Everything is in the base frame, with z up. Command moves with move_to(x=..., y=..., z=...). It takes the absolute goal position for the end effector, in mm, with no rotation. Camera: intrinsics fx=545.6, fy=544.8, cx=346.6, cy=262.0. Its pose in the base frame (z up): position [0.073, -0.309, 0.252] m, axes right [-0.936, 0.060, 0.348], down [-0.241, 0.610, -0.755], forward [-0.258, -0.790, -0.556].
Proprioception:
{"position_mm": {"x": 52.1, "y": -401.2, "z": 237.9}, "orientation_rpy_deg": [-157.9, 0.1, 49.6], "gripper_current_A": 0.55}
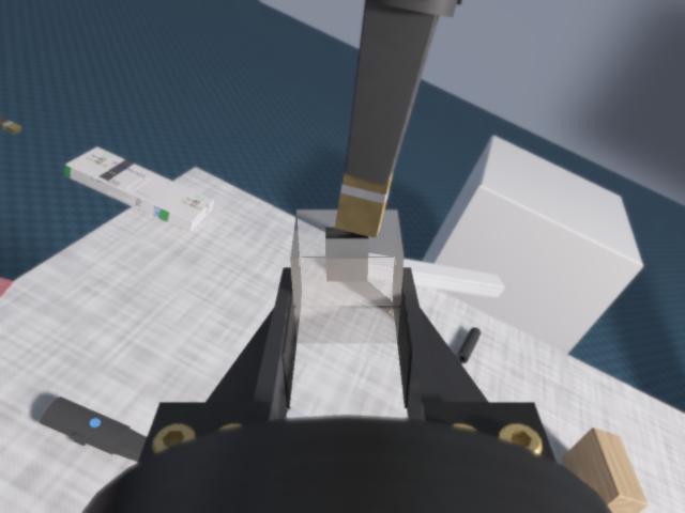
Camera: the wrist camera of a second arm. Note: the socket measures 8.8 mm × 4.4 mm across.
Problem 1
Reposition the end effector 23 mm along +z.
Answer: move_to(x=52.1, y=-401.2, z=260.9)

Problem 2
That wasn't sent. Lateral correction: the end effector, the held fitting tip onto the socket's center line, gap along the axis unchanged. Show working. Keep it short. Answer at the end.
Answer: Now at {"x": 52.1, "y": -401.2, "z": 237.9}
Move by {"x": 1.5, "y": -4.9, "z": -0.6}
x: 52.1 + 1.5 = 53.6
y: -401.2 - 4.9 = -406.1
z: 237.9 - 0.6 = 237.3
So: move_to(x=53.6, y=-406.1, z=237.3)
